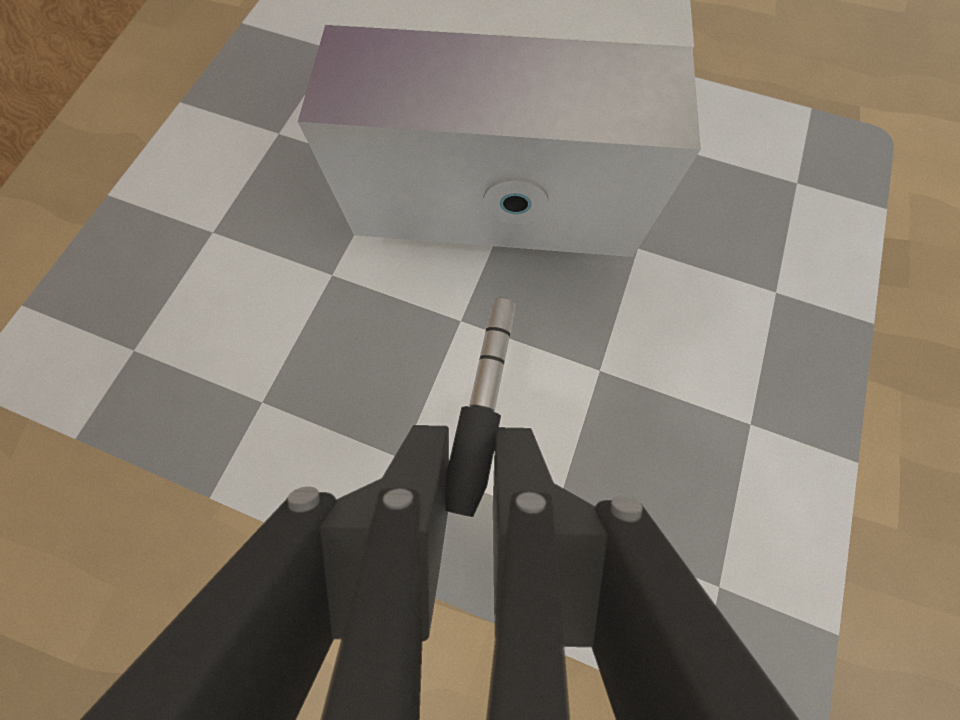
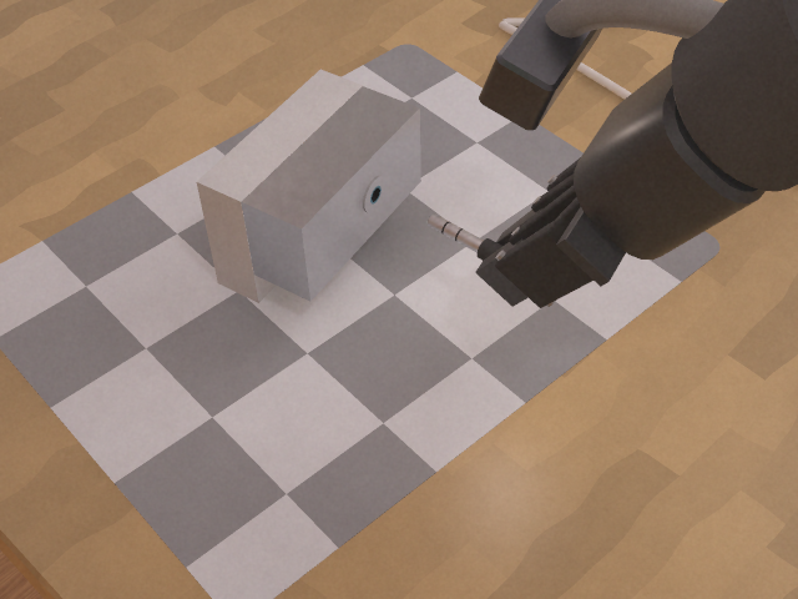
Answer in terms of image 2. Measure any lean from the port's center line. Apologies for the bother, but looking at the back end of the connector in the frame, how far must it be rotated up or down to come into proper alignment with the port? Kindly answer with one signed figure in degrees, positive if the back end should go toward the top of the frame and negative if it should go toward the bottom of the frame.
+5.0°
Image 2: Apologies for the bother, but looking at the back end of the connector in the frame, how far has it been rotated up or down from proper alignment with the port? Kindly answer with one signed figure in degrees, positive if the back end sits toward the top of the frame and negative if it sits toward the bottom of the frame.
-5.0°
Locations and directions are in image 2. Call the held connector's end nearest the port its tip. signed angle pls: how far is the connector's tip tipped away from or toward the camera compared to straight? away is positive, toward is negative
+4.3°
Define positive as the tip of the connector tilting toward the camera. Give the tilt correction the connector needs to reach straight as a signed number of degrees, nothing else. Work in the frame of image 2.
4.3
